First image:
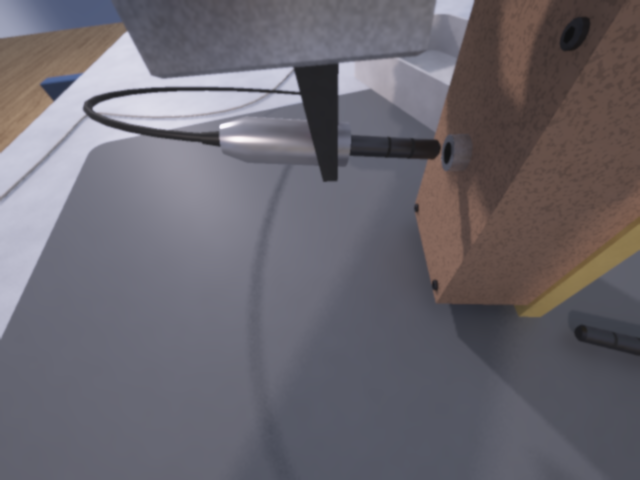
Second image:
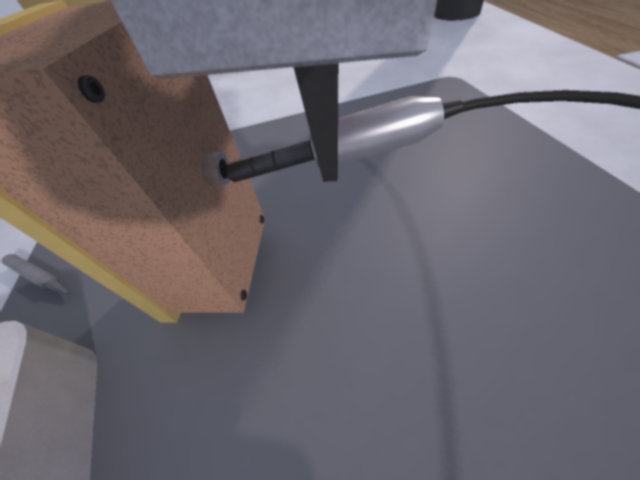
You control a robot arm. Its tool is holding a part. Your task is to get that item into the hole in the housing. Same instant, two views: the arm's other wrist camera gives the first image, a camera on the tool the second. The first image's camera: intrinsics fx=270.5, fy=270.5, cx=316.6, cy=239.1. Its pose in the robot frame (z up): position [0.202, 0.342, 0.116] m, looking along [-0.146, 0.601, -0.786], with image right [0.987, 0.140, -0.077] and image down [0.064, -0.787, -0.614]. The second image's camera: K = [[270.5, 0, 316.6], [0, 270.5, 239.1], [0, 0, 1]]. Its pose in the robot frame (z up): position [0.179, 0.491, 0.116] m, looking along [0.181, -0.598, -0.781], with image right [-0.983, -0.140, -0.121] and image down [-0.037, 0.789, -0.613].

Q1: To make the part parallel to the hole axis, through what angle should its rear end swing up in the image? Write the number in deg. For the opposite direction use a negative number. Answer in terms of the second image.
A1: -11.3

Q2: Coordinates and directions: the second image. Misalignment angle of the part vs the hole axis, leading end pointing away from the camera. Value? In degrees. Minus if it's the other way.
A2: 0.7

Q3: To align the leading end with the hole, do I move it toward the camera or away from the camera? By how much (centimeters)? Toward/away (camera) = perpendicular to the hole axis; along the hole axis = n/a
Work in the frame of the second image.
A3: 0.2 cm away
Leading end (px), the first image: (437, 149)
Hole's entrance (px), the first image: (447, 153)
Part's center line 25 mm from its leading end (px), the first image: (361, 146)
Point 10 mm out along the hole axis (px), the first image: (415, 154)
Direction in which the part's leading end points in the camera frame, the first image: [0.99, 0.01, 0.10]
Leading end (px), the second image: (229, 174)
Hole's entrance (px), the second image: (223, 169)
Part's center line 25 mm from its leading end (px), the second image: (299, 153)
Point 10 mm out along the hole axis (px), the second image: (251, 167)
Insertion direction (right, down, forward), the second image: [-0.99, 0.03, 0.13]
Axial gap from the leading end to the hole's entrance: 0.3 cm
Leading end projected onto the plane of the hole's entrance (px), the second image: (222, 174)
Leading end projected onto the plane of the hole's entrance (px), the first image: (445, 149)
